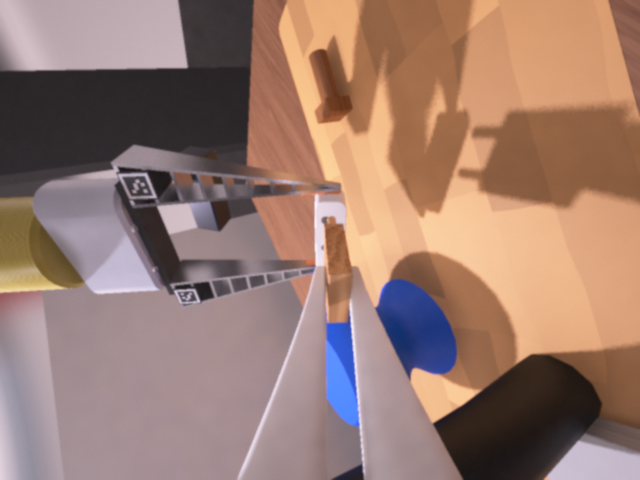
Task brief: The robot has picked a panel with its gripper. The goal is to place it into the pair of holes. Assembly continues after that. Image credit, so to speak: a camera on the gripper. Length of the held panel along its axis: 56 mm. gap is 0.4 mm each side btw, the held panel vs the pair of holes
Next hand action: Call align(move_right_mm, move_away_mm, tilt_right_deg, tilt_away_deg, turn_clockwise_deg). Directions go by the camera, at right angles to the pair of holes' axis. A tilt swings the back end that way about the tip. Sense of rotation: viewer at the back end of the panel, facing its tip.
align(-3.7, 4.7, -3, 0, 0)
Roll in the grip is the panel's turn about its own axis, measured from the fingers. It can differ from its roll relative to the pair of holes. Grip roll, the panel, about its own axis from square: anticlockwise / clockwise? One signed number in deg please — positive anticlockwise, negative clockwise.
-0.2
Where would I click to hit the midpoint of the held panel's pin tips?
(331, 233)
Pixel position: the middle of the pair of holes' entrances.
(325, 234)
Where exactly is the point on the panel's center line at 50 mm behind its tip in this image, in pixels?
(338, 292)
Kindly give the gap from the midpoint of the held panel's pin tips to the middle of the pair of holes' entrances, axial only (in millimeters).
5.6 mm
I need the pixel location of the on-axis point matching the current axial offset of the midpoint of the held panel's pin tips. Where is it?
(325, 239)
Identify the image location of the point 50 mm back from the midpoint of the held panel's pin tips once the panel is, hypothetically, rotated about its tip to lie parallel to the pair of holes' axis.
(332, 291)
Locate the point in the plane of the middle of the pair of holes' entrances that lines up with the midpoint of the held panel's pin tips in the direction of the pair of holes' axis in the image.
(330, 228)
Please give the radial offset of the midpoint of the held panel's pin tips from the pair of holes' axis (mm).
5.9 mm
